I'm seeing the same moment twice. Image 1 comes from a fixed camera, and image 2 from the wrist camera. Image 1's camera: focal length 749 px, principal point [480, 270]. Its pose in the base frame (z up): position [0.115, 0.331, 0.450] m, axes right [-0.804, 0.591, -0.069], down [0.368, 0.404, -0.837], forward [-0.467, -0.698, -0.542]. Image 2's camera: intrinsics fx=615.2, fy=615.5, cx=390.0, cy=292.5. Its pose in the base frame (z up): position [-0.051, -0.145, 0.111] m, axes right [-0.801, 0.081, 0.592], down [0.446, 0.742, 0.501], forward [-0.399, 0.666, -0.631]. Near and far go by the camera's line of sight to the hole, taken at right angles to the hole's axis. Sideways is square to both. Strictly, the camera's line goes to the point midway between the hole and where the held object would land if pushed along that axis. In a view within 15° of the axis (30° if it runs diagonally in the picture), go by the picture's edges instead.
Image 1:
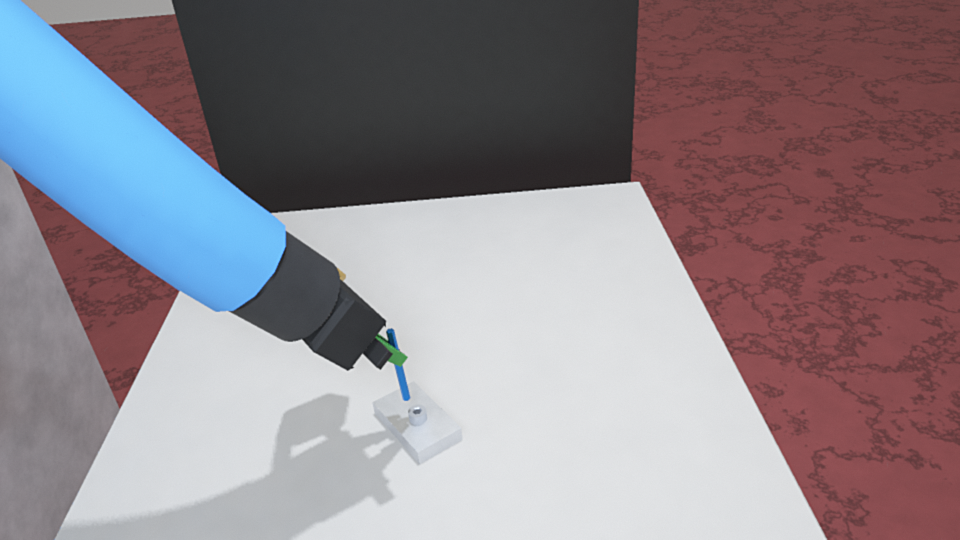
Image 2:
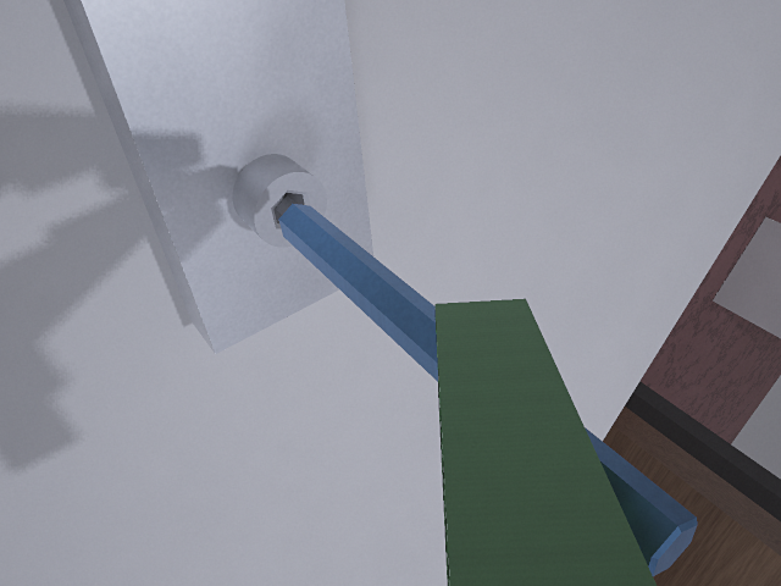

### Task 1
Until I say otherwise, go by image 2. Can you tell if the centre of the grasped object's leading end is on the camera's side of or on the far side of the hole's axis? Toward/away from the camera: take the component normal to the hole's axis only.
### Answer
Camera's side
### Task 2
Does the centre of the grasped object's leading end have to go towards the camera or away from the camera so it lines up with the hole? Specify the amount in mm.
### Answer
Away, 7.6 mm
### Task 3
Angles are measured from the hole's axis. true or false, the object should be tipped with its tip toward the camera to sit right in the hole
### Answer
true
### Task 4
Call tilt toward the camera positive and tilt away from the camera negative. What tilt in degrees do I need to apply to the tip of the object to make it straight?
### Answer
+4°
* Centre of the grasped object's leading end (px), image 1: [406, 398]
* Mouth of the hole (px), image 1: [417, 410]
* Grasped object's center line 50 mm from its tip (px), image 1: [394, 350]
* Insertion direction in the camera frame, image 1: [0.07, 0.84, 0.54]
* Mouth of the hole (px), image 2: [291, 210]
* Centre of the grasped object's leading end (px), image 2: [295, 220]
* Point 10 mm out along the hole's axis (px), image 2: [320, 234]
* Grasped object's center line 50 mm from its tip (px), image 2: [509, 406]
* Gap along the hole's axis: 11.7 mm
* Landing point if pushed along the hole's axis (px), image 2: [262, 191]
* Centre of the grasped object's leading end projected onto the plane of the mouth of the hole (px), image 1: [408, 409]
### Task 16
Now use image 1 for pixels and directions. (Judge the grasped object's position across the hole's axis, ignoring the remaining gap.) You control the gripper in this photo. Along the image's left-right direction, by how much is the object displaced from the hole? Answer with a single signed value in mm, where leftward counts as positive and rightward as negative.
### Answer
+6.8 mm
